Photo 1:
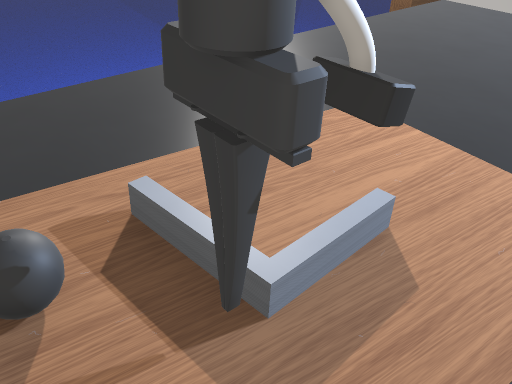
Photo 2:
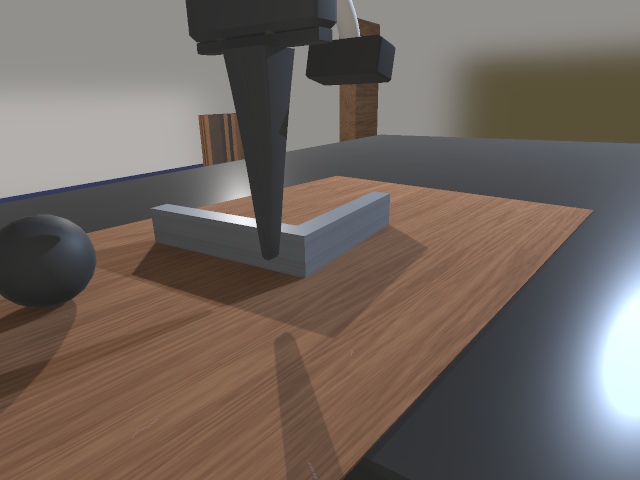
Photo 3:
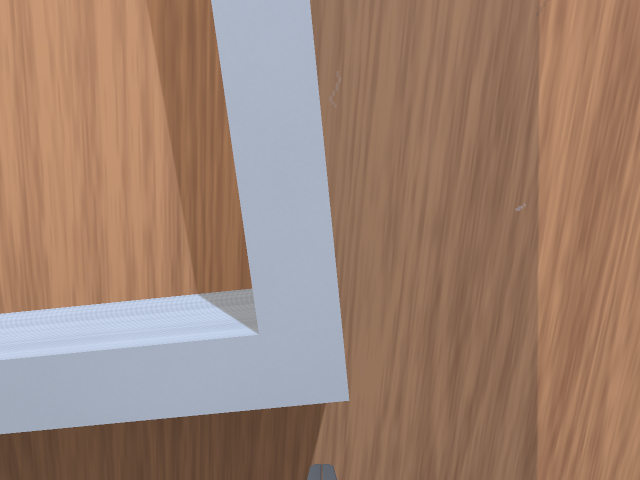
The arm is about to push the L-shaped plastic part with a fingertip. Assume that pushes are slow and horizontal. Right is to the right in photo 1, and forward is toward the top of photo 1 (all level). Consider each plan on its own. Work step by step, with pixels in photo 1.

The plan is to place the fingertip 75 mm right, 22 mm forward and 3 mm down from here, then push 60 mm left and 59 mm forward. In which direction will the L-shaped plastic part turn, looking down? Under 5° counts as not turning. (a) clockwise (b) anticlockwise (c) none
Center of mass: (261, 239)
Path: (351, 289) to (256, 228)
Looking along the push, its line passes 2 mm right of the center of mass.
That leaves almost no lever to turn it.
Answer: c

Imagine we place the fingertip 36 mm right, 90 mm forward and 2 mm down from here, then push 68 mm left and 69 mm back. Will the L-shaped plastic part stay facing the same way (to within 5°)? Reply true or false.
Center of mass: (261, 239)
Path: (284, 220) to (181, 282)
The line of the push goes through the center of mass.
That leaves almost no lever to turn it.
Answer: true

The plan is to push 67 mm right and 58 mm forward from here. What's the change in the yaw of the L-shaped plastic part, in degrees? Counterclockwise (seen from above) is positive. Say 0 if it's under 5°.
Center of mass: (261, 239)
Path: (230, 307) to (332, 248)
Looking along the push, its line passes 43 mm right of the center of mass.
Pushing on the right turns it counterclockwise.
Answer: 32
